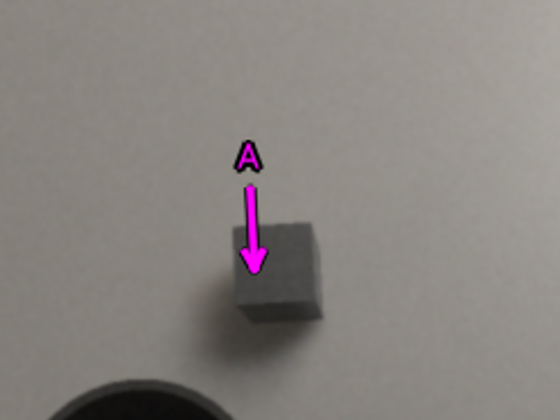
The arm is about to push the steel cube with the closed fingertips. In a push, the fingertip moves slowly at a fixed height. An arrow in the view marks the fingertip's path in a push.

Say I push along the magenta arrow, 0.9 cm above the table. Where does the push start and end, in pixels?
From [250, 188] to [254, 269]

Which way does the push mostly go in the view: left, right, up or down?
down

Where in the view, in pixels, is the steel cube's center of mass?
[280, 275]

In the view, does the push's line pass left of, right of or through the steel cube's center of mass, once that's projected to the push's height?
Left of it

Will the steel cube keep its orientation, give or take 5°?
No
